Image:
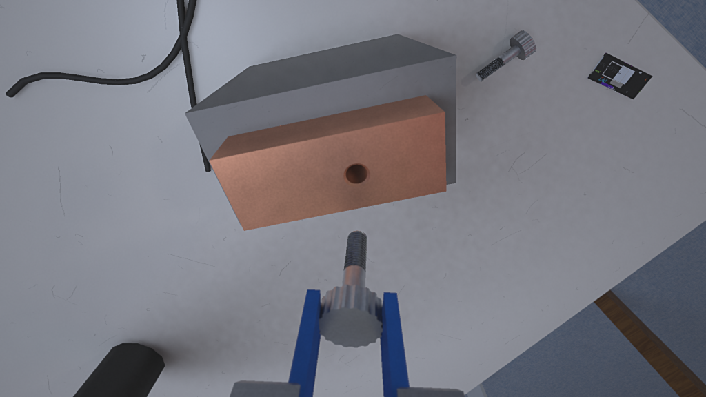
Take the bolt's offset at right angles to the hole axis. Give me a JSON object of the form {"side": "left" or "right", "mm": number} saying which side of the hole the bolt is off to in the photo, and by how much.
{"side": "left", "mm": 3.3}
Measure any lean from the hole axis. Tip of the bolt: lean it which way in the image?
Left
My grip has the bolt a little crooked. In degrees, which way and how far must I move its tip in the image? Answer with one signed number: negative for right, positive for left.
7.8°
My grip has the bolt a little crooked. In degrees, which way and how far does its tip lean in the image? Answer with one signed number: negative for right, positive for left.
-7.8°
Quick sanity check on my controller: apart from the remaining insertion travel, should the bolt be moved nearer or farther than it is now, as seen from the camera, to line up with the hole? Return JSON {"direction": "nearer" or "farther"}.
{"direction": "nearer"}
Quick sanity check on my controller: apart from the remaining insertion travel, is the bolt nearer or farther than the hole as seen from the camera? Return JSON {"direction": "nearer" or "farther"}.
{"direction": "farther"}
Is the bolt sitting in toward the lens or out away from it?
out
